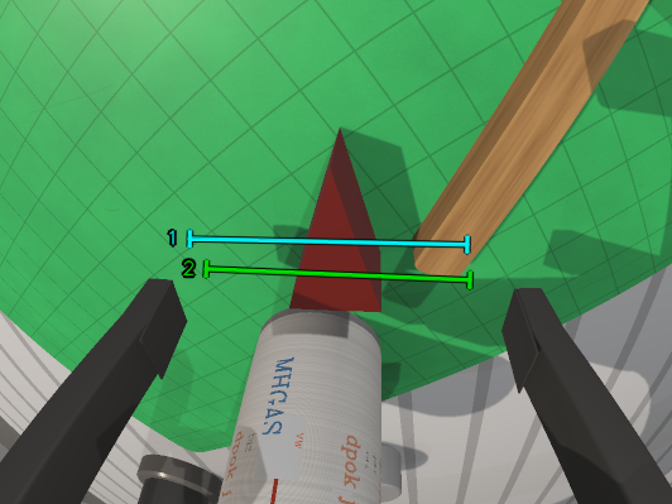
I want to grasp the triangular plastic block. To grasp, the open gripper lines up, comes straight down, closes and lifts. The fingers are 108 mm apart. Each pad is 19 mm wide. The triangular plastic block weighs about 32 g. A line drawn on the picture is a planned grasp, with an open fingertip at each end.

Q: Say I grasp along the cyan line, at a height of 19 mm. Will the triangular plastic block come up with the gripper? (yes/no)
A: yes
